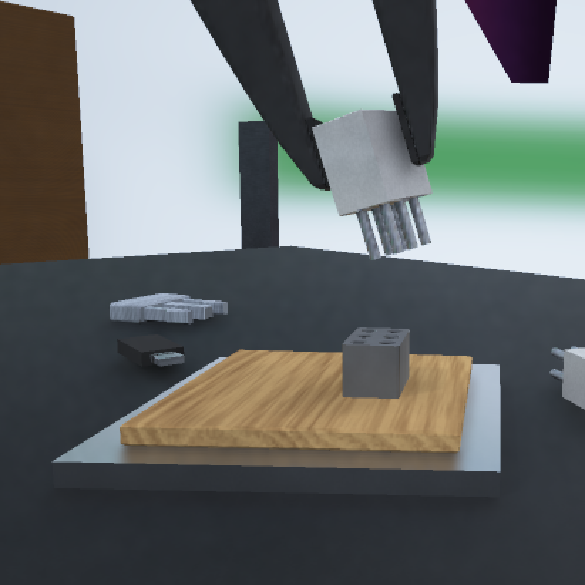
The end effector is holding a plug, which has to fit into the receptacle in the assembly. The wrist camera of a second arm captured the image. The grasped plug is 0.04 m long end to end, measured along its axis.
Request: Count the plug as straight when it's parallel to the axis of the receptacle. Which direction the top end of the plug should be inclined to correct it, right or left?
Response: It should be inclined to the right.
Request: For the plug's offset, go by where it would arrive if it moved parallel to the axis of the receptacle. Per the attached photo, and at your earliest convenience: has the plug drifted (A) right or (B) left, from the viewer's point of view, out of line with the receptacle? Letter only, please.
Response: A
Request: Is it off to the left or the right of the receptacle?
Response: right
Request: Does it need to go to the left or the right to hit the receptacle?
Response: left
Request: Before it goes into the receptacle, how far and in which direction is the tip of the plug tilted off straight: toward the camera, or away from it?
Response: 5° toward the camera
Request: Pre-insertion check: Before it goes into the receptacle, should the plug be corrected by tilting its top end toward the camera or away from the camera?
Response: Its top end should be tilted 5° toward the camera.
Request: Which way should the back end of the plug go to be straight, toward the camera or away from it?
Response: Toward the camera, by 5°.
